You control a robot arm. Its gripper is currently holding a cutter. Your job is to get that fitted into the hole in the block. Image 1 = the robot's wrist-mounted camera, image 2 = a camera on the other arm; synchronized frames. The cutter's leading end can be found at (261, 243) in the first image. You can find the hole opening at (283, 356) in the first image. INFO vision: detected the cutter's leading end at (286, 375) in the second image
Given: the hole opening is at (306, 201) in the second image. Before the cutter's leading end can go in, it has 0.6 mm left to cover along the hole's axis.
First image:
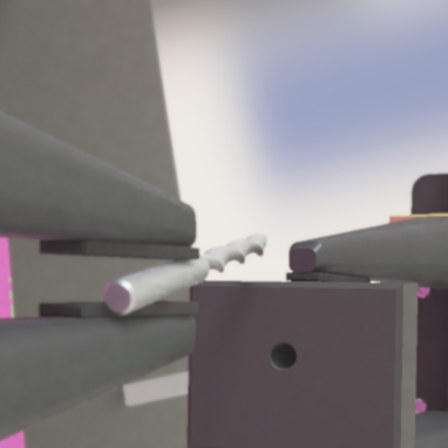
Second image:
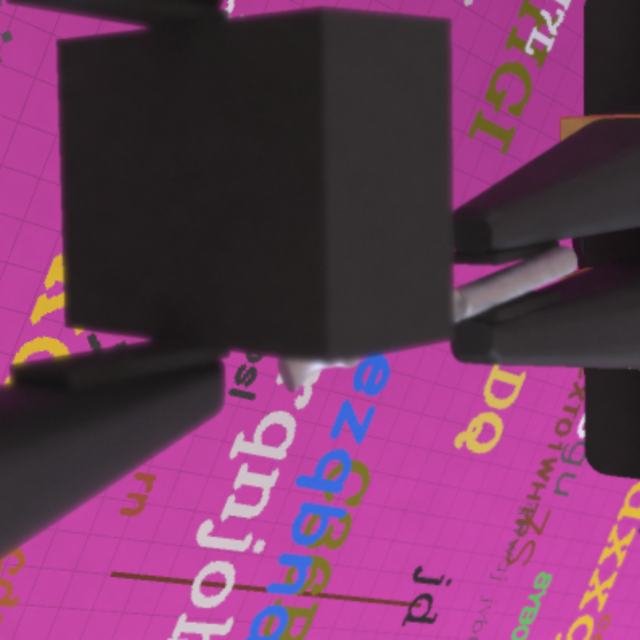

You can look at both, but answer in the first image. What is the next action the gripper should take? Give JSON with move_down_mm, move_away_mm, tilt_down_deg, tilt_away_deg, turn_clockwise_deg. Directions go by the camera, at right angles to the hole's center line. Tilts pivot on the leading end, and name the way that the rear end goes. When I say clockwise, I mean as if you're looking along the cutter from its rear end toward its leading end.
{"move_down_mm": 19.5, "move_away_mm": -2.7, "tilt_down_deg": -9, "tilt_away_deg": -1, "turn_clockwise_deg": 0}
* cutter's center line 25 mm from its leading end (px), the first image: (213, 262)
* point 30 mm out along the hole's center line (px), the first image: (227, 371)
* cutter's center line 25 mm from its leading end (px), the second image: (423, 318)
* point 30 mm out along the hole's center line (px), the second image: (471, 191)
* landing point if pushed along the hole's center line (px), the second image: (282, 376)
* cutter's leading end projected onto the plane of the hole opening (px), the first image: (262, 244)

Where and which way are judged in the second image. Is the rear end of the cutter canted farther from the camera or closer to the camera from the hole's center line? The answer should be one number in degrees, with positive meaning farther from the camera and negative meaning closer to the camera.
-1
